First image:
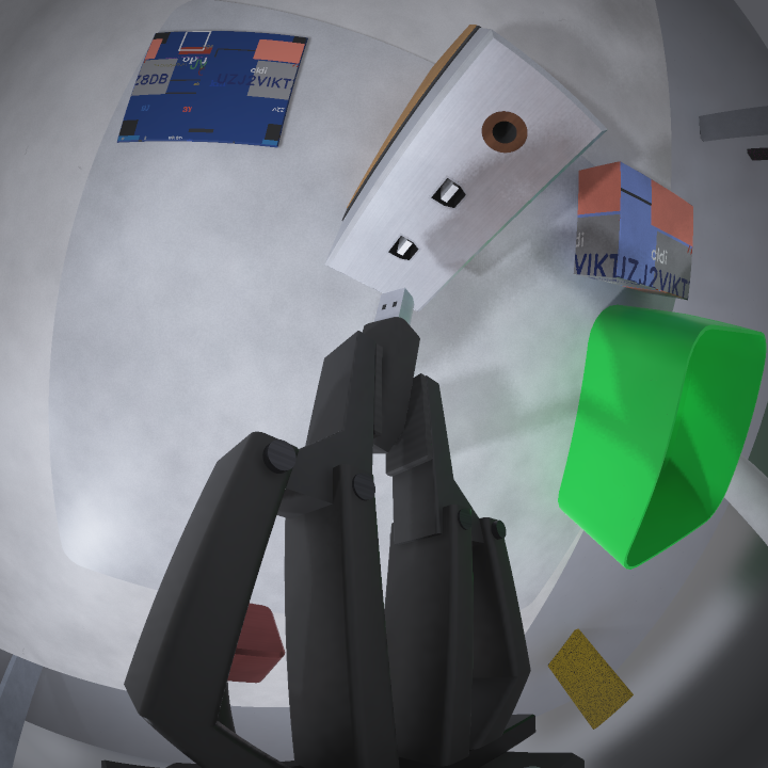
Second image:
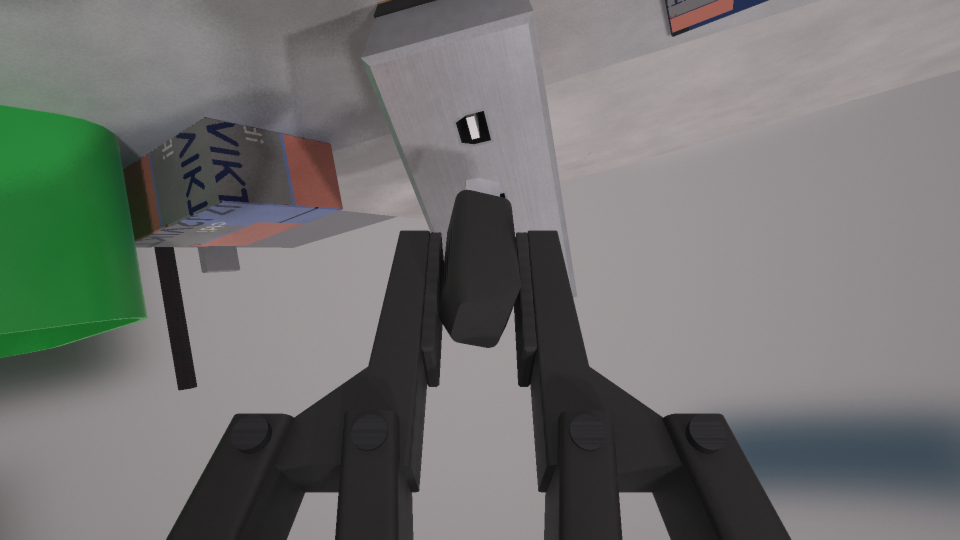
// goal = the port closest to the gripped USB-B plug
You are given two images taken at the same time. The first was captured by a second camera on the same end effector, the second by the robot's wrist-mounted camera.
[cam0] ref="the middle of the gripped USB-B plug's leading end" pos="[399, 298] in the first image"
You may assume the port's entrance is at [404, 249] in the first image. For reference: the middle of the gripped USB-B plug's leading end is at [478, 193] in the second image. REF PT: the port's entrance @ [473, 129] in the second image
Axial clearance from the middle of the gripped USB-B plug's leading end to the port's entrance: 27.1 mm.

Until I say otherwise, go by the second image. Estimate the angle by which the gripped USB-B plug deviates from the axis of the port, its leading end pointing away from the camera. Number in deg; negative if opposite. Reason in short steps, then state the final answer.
If it were straight, the gripped USB-B plug would be seen about 34° from end-on
It's seen about 27° from end-on
Its back end leans 34 - 27 = 7° towards the camera, so its leading end points away from the camera
Answer: 7
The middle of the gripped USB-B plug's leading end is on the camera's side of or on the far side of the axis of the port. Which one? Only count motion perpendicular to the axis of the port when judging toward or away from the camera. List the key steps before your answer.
The second image: leading end at [478, 193], port at [473, 129]
The first image: leading end at [399, 298], port at [404, 249]
Let g be the gap along the axis, d the offset away from the second image's camera, and s the offset to the right in the second image
s ≈ 0.3 mm
In the second image it looks 14.3 mm out along the axis: 0.45 g + 0.89 d = 14.3
In the first image it looks 14.1 mm out along the axis: 0.58 g - 0.67 d - 0.46 s = 14.1
Solving: g = 27.2 mm, d = 2.3 mm
Answer: Far side
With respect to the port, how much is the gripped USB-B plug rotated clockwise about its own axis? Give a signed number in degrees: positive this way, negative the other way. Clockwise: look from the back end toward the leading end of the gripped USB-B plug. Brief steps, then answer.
Across its leading end, its midline runs from [463, 190] to [494, 197]
Matched to the port, that would run from [463, 197] to [494, 190]
So it's rolled about 28° clockwise
Answer: 28
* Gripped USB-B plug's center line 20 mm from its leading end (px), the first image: [386, 356]
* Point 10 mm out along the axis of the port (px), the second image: [474, 148]
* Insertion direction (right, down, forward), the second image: [-0.04, -0.68, 0.73]
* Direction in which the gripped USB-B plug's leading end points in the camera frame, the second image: [0.00, -0.58, 0.81]
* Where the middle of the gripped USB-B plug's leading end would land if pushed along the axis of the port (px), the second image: [474, 136]
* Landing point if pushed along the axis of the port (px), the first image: [408, 245]
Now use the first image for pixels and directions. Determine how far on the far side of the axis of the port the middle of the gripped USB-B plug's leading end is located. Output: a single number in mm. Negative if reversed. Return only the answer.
-1.9
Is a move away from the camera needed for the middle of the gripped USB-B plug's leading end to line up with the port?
Yes
